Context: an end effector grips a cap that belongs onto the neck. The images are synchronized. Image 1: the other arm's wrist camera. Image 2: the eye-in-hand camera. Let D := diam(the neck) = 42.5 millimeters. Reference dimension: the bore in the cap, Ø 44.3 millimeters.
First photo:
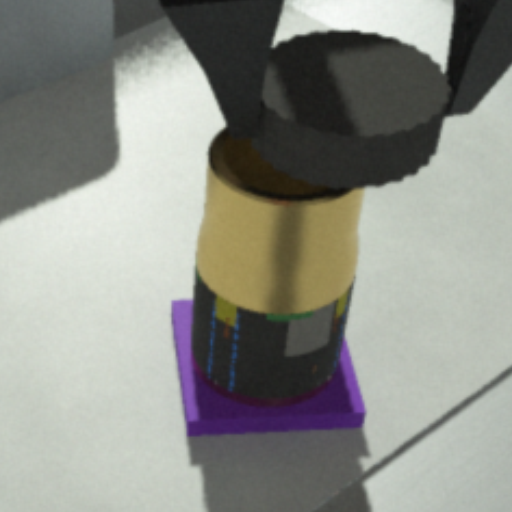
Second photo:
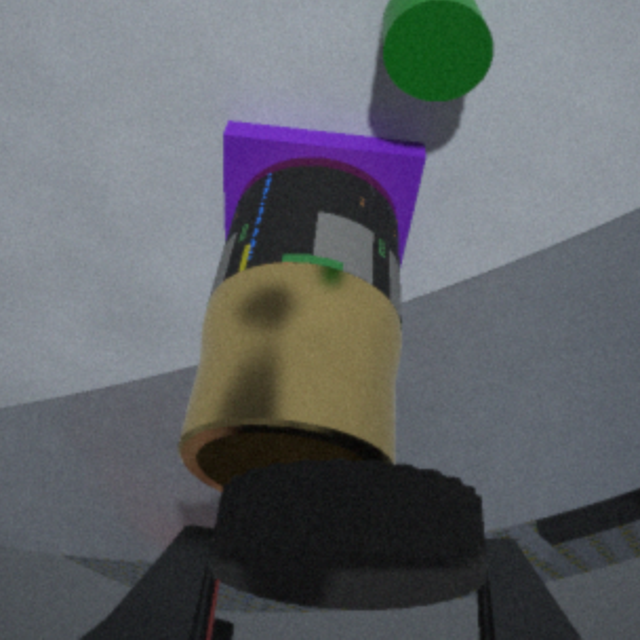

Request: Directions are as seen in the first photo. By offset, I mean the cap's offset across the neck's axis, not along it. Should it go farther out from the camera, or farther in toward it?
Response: Farther in toward the camera, 3 mm.
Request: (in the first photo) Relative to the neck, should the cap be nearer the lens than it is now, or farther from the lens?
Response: Nearer
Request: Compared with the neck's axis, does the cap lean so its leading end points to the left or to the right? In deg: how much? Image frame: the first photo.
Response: 0.0 degrees
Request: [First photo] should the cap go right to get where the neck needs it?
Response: no
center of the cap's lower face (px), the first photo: (341,131)
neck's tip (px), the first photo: (288,153)
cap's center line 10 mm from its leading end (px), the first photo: (347,98)
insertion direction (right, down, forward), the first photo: [0.02, 0.69, 0.73]
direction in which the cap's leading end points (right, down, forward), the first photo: [0.02, 0.69, 0.73]
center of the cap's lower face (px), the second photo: (350,511)
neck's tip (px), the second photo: (284,474)
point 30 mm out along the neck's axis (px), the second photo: (266,620)
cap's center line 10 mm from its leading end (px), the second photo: (348,559)
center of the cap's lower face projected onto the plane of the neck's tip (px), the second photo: (352,481)
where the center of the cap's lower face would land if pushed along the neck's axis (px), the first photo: (338,152)
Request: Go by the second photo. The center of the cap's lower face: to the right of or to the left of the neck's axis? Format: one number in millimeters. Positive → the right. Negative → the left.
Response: 13
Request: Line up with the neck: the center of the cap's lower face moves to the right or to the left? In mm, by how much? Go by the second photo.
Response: 13 mm left
